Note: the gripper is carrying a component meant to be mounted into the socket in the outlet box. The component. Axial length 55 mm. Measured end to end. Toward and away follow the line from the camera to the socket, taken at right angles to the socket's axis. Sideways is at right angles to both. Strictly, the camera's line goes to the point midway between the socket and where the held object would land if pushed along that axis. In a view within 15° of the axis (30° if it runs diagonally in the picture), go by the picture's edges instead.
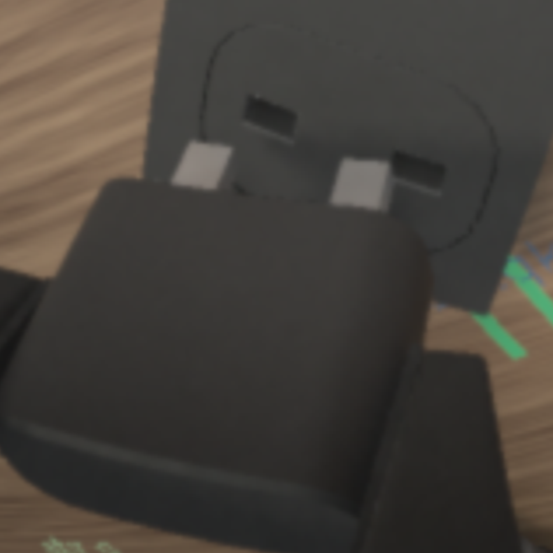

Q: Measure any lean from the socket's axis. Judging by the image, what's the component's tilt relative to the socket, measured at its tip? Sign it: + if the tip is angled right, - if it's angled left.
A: -7°
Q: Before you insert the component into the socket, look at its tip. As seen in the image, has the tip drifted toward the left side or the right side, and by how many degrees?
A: The left side, 7 degrees
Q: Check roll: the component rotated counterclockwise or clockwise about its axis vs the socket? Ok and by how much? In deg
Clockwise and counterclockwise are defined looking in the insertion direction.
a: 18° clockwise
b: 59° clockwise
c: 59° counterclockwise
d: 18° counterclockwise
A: d
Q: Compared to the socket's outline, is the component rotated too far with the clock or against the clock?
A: against
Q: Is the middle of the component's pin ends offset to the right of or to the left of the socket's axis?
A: Left
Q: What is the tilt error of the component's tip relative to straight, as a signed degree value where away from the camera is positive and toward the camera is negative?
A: -8°
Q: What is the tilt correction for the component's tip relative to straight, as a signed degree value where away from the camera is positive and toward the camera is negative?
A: +8°
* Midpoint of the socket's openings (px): (342, 146)
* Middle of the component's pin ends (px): (290, 161)
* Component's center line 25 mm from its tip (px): (242, 300)
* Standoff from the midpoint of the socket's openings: 7.9 mm
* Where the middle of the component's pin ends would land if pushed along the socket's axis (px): (307, 131)
